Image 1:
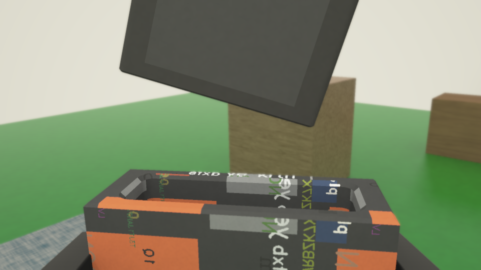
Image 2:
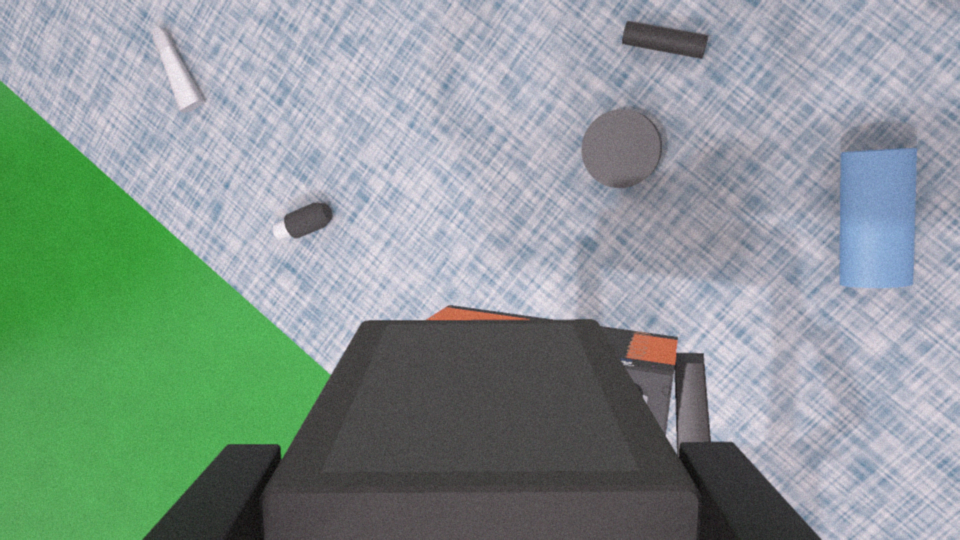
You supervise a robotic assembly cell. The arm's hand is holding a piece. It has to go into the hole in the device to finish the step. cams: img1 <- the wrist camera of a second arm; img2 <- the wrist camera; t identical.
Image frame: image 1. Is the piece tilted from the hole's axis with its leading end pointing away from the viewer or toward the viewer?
away
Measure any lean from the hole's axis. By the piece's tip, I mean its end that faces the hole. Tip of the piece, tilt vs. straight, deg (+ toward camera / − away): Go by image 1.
-4°
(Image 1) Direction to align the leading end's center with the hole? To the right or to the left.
right
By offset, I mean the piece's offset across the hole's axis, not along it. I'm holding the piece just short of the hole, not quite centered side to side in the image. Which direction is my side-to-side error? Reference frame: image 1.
Leftward.
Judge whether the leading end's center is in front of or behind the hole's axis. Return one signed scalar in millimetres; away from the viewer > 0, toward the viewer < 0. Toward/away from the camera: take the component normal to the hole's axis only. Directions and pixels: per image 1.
+21.7
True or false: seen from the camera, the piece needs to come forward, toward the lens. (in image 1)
True
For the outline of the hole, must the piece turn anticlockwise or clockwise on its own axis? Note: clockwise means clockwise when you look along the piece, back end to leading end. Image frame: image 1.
clockwise
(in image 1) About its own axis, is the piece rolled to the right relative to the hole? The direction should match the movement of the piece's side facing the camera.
yes
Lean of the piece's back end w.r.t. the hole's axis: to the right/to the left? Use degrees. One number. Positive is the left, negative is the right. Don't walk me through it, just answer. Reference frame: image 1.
-16
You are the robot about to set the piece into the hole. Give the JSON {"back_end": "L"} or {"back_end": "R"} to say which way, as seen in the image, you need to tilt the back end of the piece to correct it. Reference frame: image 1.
{"back_end": "L"}
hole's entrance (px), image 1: [240, 189]
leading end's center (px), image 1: [218, 95]
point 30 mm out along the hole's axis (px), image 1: [239, 86]
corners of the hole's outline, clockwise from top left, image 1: [119, 197], [145, 174], [352, 183], [362, 209]
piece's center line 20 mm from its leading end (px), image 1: [235, 35]
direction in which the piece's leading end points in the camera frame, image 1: [-0.27, 0.92, 0.29]
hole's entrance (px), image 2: [529, 396]
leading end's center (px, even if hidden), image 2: [479, 348]
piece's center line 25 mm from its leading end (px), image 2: [479, 381]
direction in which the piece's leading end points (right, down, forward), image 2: [0.00, -0.20, 0.98]
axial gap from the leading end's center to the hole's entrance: 24.4 mm
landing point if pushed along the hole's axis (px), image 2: [503, 326]
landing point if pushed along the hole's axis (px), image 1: [220, 165]
